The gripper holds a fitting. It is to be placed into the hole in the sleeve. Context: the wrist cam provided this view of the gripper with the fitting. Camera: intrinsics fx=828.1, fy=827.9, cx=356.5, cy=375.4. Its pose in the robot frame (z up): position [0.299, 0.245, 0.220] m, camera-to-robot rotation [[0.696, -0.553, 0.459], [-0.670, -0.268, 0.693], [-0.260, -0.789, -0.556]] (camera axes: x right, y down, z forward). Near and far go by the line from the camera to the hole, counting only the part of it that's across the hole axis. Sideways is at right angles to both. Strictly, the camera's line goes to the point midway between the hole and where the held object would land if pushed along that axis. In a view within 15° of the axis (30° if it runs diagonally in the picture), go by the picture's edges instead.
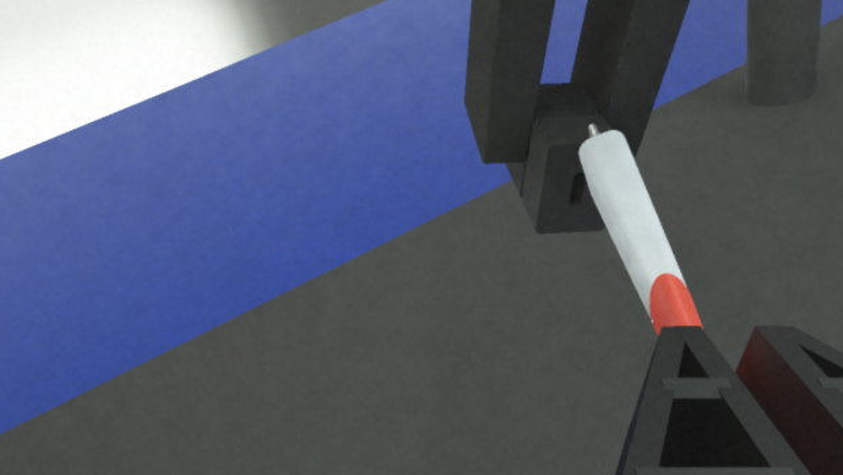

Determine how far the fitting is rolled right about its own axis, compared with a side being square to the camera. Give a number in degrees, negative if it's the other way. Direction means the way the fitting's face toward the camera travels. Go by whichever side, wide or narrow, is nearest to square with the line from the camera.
7
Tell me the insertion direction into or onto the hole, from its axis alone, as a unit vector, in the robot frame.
[0.65, 0.75, 0.13]
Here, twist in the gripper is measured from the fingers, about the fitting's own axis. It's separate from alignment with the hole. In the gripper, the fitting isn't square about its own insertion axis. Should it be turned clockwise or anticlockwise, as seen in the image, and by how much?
clockwise, 25°
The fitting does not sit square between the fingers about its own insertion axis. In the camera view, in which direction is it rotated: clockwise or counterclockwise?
Counterclockwise
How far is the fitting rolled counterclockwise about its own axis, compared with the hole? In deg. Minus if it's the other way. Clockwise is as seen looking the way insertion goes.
25
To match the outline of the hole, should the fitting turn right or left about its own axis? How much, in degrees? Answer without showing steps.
25° right
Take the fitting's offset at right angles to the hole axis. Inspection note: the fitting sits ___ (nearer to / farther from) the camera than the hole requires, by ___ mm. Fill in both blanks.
Nearer to, 6 mm
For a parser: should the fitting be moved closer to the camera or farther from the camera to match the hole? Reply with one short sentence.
It should be moved farther from the camera.
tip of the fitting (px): (595, 139)
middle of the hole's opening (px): (577, 189)
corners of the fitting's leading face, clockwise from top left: (586, 125), (594, 122), (603, 152), (595, 155)
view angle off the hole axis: 35°
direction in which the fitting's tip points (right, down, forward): [0.00, -0.68, 0.74]
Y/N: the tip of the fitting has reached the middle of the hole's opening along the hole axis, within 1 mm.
yes
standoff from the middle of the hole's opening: 0 mm
